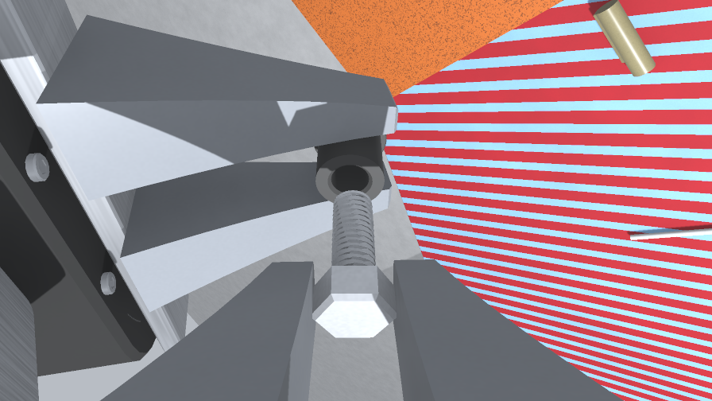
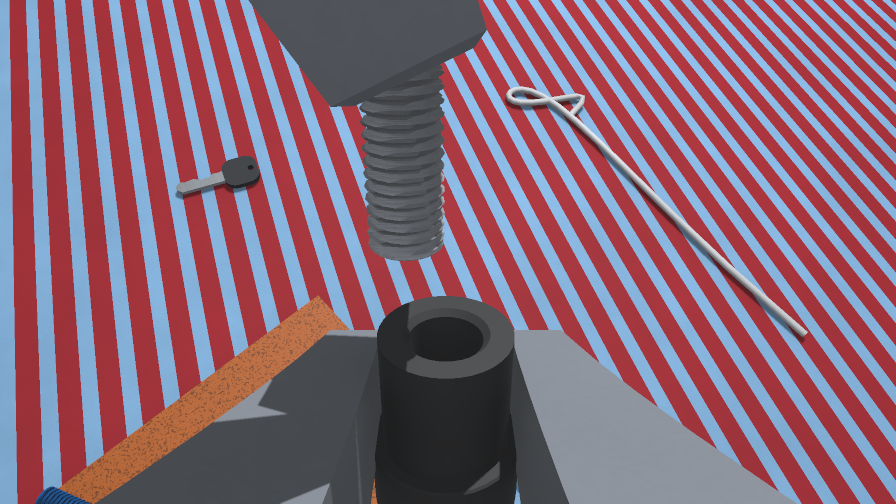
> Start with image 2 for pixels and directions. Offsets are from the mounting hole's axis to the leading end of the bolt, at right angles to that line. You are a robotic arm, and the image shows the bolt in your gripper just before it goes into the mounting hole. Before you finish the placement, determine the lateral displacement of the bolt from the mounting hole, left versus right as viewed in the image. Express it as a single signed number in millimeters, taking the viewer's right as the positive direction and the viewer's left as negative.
-4 mm

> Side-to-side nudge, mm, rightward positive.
4 mm
